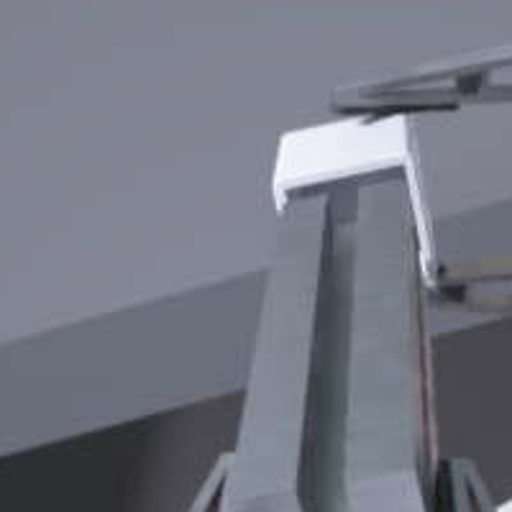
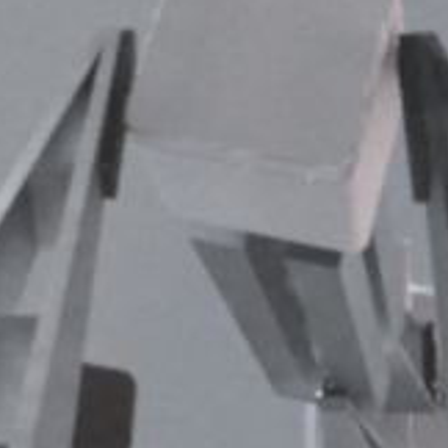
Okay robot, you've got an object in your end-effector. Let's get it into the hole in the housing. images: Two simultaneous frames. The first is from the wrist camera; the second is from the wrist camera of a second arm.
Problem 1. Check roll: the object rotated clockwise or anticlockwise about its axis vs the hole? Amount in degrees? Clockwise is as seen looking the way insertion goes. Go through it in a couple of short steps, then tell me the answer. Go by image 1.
Across its leading end, its midline runs from (297, 261) to (416, 236)
Matched to the hole, that would run from (297, 261) to (416, 236)
So it's rolled about 0°
Answer: 0 degrees

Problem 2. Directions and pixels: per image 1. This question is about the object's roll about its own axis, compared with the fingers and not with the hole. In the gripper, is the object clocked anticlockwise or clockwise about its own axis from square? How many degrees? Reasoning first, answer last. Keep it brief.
Across its leading end, its midline runs from (297, 261) to (416, 236)
Square in the fingers, that would run from (295, 247) to (417, 250)
So it's rolled about 14° anticlockwise
Answer: 14 degrees anticlockwise

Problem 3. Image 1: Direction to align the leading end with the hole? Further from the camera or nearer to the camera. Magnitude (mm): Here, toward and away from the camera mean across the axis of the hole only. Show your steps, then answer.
Image 1: leading end at (356, 249), hole at (356, 234)
Image 2: leading end at (283, 181), hole at (289, 142)
Let g be the gap along the axis, d the offset away from image 1's camera, and s the offset to the right in image 1
s ≈ 0.0 mm
In image 1 it looks 2.3 mm out along the axis: 0.37 g + 0.93 d = 2.3
In image 2 it looks -2.2 mm across the axis (right is positive): 0.96 d - 0.27 s = -2.2
Solving: g = 12.0 mm, d = -2.3 mm
Answer: 2.3 mm further
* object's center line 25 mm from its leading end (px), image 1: (352, 315)
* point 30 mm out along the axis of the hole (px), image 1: (354, 308)
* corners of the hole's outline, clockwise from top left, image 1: (283, 189), (404, 163), (426, 277), (312, 300)
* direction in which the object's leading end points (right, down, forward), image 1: [0.03, -0.59, 0.81]
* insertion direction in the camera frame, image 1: [0.02, -0.59, 0.81]
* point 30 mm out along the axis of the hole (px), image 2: (314, 230)
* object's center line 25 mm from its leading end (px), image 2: (304, 246)
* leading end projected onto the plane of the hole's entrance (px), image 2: (270, 143)
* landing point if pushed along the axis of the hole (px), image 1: (356, 221)
